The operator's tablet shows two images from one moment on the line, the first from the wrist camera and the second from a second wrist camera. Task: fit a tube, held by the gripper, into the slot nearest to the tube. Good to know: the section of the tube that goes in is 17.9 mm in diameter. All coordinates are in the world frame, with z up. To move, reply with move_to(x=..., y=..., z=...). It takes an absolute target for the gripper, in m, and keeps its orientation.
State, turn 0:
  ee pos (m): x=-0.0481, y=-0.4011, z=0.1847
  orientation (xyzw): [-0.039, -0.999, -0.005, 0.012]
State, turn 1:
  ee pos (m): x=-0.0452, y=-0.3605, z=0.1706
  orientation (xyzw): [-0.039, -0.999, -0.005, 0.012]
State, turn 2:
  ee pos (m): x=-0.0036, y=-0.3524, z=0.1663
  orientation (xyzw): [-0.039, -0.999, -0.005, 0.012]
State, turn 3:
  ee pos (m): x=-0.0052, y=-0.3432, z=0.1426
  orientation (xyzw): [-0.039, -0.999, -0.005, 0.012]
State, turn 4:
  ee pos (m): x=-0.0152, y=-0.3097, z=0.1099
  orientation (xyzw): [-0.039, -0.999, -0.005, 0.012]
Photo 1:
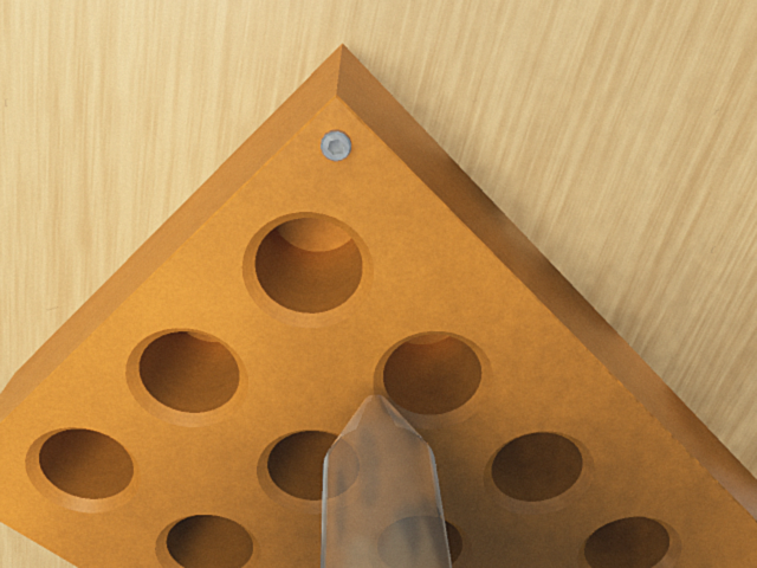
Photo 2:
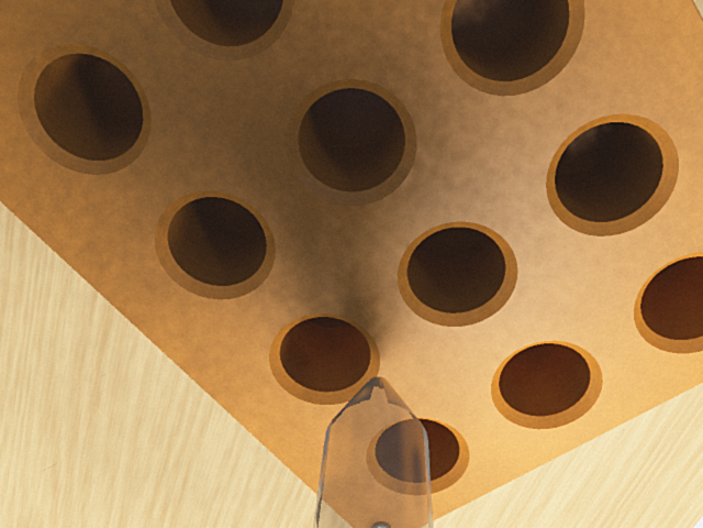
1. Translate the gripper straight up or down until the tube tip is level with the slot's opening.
move_to(x=-0.0152, y=-0.3097, z=0.1034)

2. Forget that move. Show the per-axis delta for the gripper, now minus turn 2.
x=-0.0116, y=0.0427, z=-0.0564

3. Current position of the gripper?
x=-0.0152, y=-0.3097, z=0.1099

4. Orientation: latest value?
[-0.039, -0.999, -0.005, 0.012]
